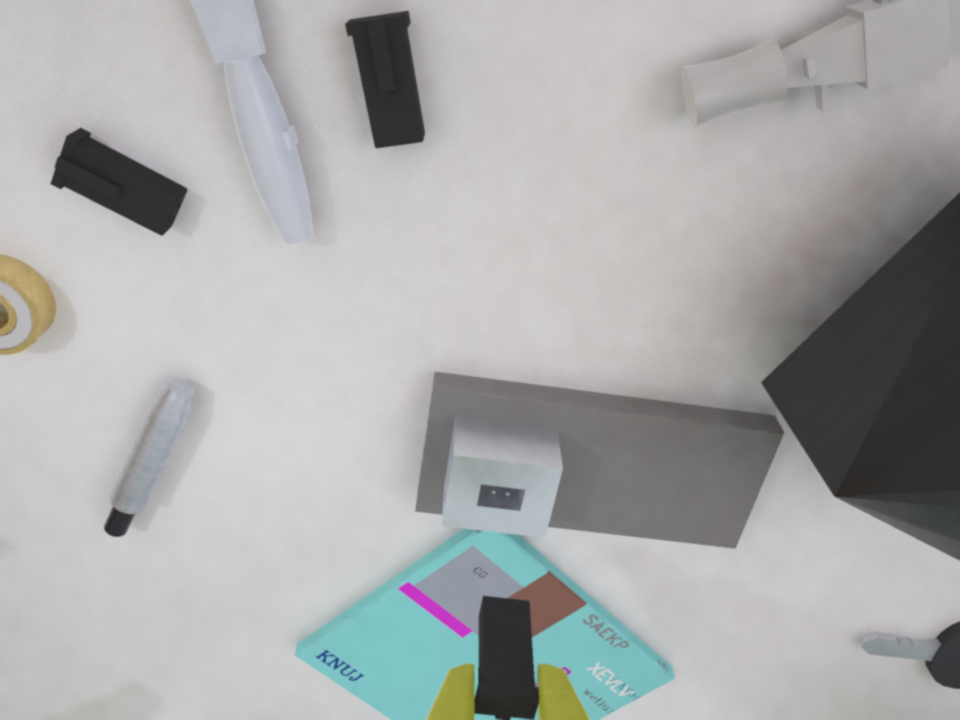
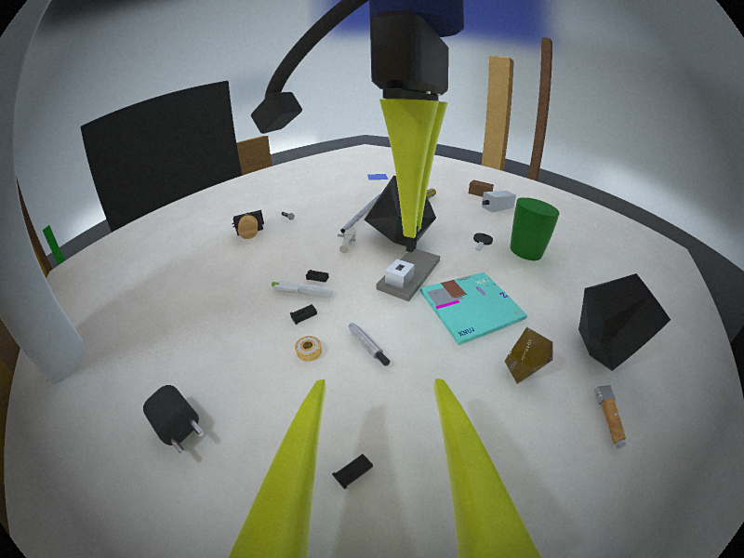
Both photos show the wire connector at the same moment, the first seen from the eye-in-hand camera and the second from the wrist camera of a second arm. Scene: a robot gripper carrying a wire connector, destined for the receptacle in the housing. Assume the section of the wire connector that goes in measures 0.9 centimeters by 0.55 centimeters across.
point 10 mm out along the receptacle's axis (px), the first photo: [502, 530]
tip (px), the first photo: [503, 607]
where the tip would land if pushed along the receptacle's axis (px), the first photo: [501, 531]
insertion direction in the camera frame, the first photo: [0.00, -0.50, 0.86]
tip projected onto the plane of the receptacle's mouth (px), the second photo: [409, 269]
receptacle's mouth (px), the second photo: [400, 267]
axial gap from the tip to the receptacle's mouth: 21.1 mm

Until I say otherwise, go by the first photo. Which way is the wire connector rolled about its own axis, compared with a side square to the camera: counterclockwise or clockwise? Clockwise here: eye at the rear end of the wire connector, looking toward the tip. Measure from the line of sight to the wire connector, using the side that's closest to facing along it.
clockwise
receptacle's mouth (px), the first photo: [500, 497]

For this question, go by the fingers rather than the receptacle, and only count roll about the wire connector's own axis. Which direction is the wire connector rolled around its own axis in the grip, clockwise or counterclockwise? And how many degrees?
9 deg clockwise
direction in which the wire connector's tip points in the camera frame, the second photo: [0.02, 0.80, 0.60]
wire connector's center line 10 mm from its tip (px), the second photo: [411, 239]

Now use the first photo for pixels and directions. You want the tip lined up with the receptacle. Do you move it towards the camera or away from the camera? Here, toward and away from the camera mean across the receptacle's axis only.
towards
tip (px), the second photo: [411, 249]
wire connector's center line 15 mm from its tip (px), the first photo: [505, 672]
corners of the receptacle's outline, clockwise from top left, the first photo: [480, 484], [525, 489], [520, 511], [476, 505]
